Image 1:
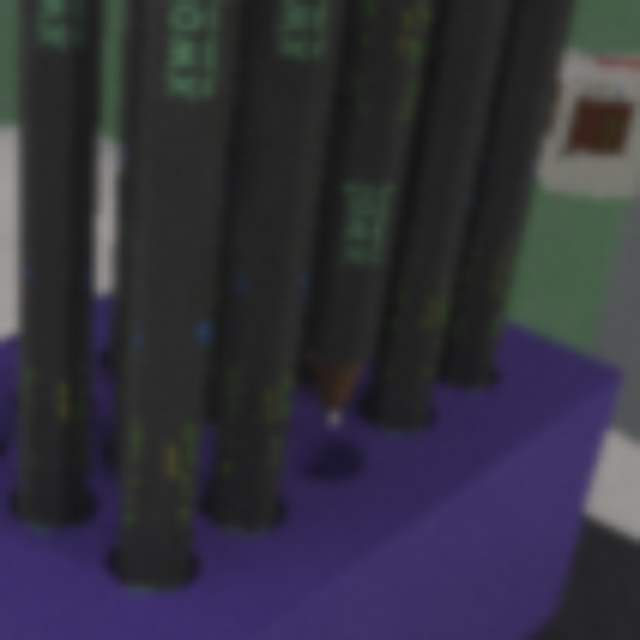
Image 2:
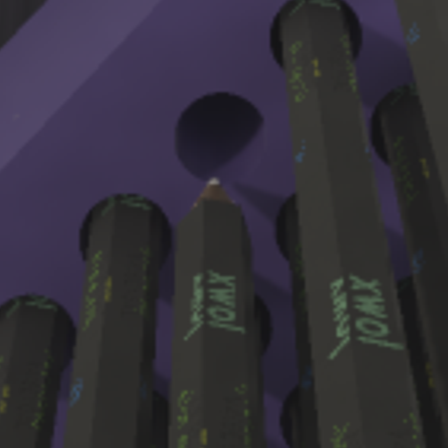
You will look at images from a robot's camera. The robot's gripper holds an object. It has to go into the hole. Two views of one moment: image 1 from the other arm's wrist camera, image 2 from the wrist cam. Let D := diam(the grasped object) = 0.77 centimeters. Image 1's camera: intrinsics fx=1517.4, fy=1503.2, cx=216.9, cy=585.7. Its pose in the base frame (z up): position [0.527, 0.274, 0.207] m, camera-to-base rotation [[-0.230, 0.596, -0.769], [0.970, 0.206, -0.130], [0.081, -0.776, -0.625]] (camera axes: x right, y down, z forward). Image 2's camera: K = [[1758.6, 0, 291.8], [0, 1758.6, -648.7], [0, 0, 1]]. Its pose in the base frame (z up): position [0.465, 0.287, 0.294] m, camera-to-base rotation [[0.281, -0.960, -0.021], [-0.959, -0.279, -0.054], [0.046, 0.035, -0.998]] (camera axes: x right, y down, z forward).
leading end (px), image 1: (328, 426)
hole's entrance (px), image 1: (323, 456)
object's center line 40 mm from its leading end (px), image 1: (378, 99)
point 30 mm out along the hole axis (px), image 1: (359, 222)
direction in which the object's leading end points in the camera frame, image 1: [-0.08, 0.78, 0.63]
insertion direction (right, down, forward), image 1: [-0.08, 0.78, 0.63]
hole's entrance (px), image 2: (220, 138)
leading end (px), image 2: (213, 182)
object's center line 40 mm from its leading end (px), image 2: (214, 424)
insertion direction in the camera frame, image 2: [-0.05, -0.04, 1.00]
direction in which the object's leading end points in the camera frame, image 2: [-0.05, -0.04, 1.00]
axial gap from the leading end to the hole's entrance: 1.9 mm
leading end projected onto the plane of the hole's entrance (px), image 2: (213, 173)
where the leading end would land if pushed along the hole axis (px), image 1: (326, 439)
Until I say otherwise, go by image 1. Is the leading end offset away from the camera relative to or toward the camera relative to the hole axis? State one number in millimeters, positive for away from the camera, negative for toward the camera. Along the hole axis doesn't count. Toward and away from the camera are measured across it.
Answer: 3.9
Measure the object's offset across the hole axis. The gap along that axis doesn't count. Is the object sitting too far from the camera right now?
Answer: Yes
